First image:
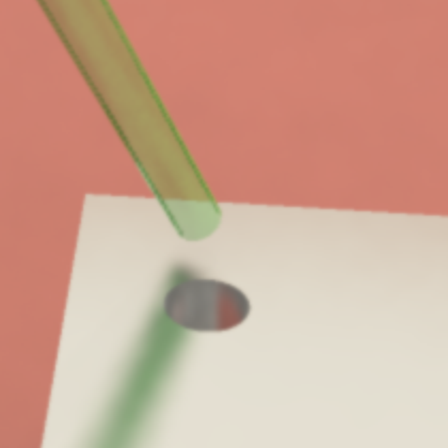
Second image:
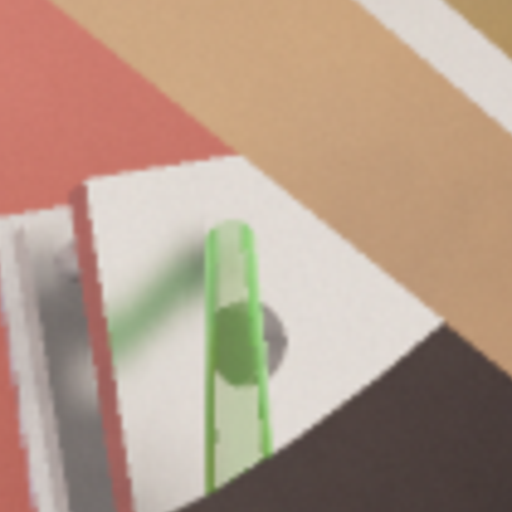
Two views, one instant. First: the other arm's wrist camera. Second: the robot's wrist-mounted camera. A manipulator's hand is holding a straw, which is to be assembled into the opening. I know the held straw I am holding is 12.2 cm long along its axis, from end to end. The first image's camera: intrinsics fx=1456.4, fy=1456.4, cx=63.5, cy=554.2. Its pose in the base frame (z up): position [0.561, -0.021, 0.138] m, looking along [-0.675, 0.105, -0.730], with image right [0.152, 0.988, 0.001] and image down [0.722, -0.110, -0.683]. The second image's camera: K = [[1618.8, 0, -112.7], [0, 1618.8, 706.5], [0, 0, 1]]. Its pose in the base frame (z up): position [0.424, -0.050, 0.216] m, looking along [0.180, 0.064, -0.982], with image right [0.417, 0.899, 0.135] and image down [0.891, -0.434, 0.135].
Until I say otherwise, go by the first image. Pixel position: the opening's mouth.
(206, 305)

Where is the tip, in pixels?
(198, 219)

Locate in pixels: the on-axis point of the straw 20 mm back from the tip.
(136, 112)

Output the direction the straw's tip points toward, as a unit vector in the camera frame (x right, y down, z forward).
[0.39, 0.34, 0.86]

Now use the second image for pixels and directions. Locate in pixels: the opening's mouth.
(245, 343)

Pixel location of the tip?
(229, 244)

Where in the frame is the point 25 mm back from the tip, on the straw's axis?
(233, 328)

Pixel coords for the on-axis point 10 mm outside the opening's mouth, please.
(279, 335)

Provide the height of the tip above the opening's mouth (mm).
3.7

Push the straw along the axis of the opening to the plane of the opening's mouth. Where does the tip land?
(218, 249)

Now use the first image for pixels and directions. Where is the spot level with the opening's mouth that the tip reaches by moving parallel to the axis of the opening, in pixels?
(195, 248)

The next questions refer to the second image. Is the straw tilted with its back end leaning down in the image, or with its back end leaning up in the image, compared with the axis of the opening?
down

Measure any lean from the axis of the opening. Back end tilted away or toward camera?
toward

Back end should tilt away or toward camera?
away

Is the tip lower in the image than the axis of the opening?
no

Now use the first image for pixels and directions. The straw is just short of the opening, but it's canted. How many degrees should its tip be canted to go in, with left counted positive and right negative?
+20°

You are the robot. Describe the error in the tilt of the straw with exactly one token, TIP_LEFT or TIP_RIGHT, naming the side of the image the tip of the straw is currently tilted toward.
TIP_RIGHT

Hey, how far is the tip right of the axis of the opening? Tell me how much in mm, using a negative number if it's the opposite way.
-1.8

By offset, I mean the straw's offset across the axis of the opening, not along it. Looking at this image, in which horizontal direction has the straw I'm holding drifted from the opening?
To the left.
